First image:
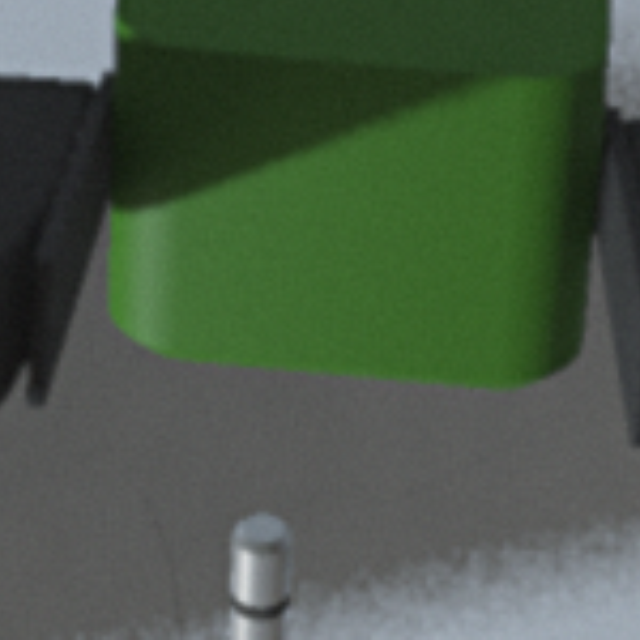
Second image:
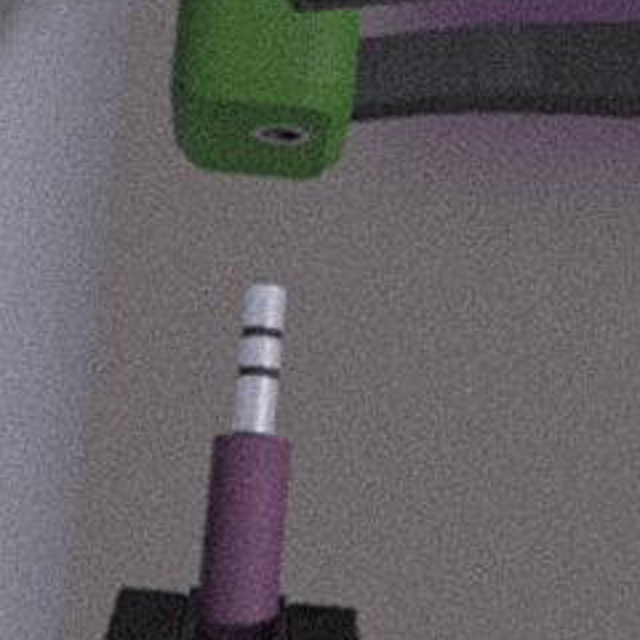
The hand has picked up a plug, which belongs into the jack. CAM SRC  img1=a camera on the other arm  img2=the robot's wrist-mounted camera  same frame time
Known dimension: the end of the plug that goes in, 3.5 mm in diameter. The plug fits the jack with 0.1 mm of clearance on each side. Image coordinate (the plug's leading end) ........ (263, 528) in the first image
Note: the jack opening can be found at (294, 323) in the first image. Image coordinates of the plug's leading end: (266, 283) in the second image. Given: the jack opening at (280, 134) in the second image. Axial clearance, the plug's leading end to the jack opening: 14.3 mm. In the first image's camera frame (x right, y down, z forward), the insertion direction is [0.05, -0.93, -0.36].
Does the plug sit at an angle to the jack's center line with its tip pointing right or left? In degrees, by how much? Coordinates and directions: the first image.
0°
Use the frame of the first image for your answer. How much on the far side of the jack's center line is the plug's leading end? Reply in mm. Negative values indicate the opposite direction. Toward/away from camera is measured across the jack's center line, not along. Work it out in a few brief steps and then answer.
The first image: tip at (263, 528), jack at (294, 323)
The second image: tip at (266, 283), jack at (280, 134)
Let g be the gap along the axis, d the offset away from the first image's camera, and s the offset to the right in the first image
s ≈ -1.3 mm
In the first image it looks 11.6 mm out along the axis: 0.82 g - 0.58 d = 11.6
In the second image it looks 0.0 mm across the axis (right is positive): -1.0 d - 0.1 s = 0.0
Solving: g = 14.2 mm, d = 0.1 mm
Answer: 0.1
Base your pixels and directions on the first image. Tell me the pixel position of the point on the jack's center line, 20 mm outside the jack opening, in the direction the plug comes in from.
(281, 610)
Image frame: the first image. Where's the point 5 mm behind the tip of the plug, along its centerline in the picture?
(260, 597)
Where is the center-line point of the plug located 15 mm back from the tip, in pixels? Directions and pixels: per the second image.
(251, 451)
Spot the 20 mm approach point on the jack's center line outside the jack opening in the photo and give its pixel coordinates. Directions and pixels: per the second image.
(261, 349)
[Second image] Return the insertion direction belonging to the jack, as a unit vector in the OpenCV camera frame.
[0.09, -0.97, 0.23]
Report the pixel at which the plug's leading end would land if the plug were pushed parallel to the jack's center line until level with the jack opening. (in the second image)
(280, 130)
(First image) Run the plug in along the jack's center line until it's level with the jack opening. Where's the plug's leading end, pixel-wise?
(271, 321)
